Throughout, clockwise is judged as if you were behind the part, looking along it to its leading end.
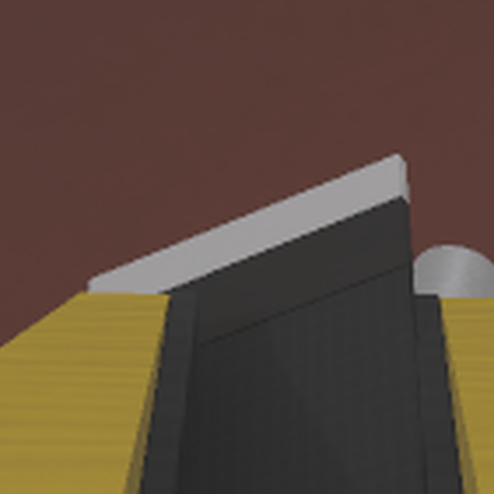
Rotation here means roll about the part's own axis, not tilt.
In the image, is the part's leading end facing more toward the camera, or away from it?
Away
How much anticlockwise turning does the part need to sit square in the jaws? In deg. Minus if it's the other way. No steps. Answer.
-29
